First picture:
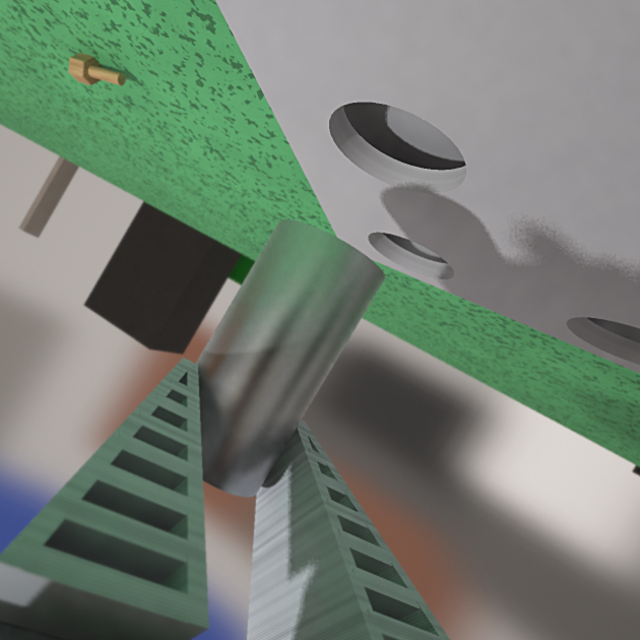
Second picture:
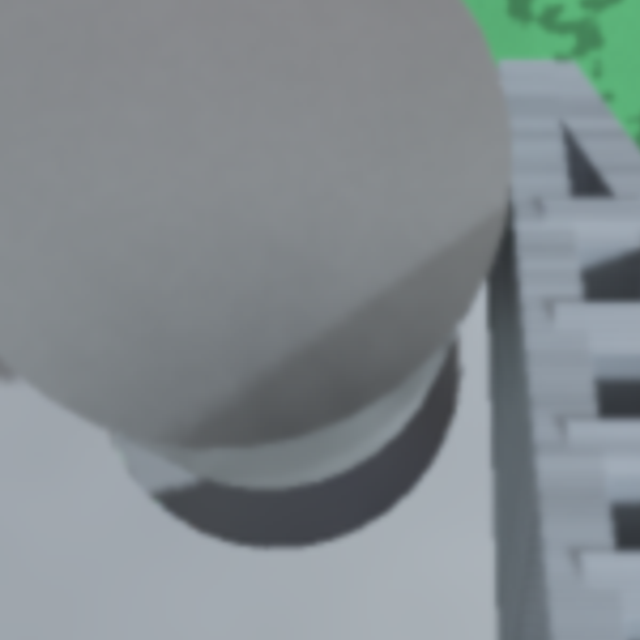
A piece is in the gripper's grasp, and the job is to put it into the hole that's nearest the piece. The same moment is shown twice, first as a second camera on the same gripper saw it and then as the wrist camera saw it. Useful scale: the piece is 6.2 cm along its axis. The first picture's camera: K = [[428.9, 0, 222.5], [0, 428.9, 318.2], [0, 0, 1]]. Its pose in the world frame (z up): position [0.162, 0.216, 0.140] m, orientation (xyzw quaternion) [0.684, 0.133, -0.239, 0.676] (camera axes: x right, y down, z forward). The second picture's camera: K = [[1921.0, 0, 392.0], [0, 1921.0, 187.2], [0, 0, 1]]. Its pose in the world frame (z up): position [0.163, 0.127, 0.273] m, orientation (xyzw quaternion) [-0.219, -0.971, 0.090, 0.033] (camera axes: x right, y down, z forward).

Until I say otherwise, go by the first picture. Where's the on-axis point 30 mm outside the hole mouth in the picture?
(331, 256)
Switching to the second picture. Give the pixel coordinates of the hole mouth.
(278, 362)
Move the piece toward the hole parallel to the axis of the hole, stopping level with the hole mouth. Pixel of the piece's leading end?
(279, 342)
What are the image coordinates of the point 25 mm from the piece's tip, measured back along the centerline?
(253, 259)
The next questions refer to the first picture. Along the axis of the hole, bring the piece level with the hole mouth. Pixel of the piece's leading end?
(388, 153)
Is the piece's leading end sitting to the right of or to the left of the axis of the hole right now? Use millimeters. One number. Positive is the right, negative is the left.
-0.8
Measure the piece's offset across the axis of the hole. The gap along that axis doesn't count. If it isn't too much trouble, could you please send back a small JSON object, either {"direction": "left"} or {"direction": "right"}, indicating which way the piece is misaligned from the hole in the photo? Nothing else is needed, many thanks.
{"direction": "left"}
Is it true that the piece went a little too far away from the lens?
Yes
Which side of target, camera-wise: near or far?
Far.
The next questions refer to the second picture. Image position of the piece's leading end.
(267, 304)
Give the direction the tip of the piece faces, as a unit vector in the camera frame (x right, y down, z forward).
[-0.02, 0.19, 0.98]
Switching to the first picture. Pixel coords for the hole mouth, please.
(393, 152)
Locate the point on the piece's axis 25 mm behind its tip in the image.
(280, 335)
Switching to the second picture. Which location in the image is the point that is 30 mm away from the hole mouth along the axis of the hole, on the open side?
(266, 326)
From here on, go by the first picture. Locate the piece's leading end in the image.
(329, 251)
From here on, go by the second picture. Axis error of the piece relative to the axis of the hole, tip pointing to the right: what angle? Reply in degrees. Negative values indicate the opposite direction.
0
